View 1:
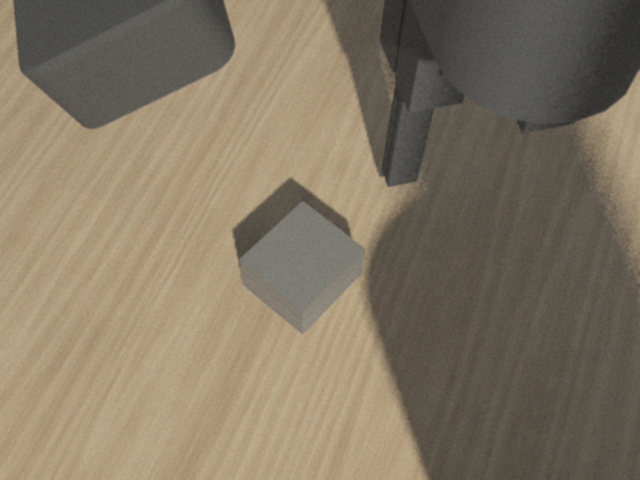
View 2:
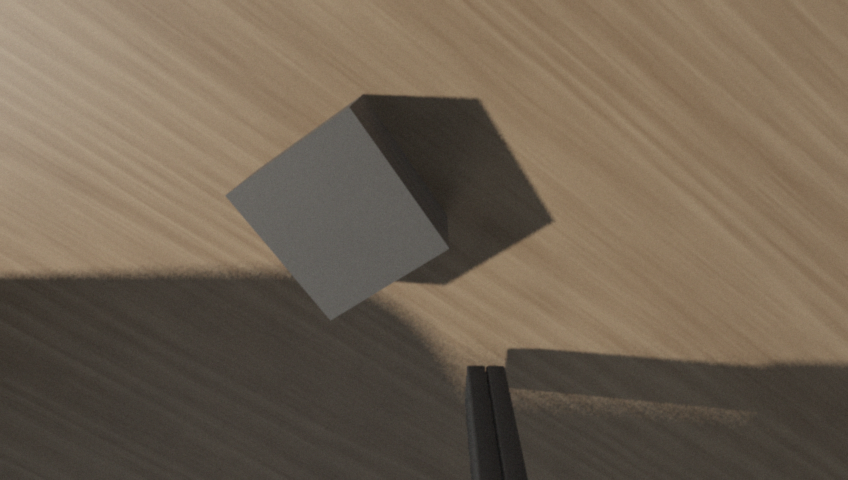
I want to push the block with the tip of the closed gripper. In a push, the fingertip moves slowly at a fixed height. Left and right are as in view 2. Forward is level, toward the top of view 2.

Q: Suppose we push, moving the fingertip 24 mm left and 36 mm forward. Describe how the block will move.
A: It slides along with almost no turn.
